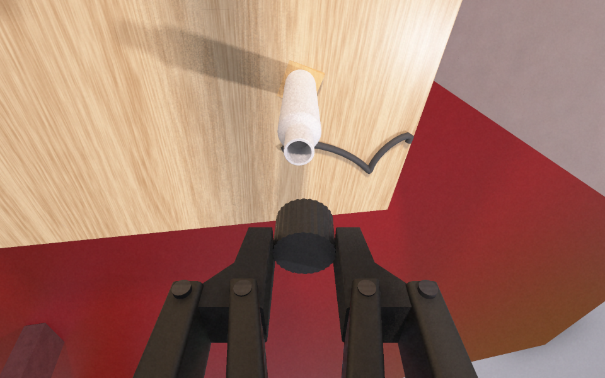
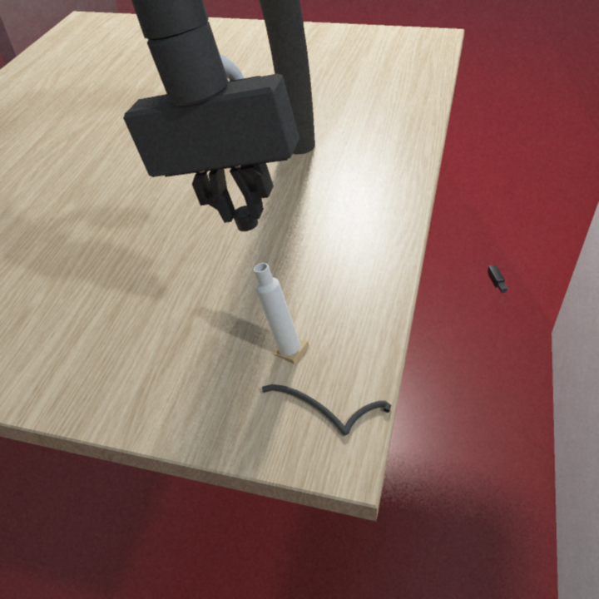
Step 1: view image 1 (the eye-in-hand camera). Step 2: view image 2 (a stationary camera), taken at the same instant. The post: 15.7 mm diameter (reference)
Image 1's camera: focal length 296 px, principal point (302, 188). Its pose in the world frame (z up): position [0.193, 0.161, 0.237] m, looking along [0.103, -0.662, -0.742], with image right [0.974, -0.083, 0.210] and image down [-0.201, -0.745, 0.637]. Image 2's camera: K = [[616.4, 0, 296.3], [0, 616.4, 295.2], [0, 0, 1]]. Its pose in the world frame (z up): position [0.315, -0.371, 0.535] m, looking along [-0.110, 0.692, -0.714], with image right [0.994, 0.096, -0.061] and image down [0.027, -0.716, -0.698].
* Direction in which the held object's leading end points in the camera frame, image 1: [0.01, -0.61, 0.79]
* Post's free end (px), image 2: (260, 267)
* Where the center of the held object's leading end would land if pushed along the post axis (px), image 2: (263, 267)
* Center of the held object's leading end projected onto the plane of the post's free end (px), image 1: (304, 152)
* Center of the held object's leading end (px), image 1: (304, 220)
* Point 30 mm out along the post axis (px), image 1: (298, 186)
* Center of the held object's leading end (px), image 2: (248, 225)

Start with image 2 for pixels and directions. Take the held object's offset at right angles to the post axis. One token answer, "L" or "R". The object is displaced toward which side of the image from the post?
R

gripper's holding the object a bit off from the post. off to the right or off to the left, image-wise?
to the right
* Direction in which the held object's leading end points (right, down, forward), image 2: [0.27, 0.73, 0.62]
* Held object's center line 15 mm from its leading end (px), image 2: (242, 212)
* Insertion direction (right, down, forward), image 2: [0.25, 0.76, 0.60]
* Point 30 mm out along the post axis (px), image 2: (252, 243)
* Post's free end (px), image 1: (298, 152)

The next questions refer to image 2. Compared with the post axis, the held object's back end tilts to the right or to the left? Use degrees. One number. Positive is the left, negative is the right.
+2
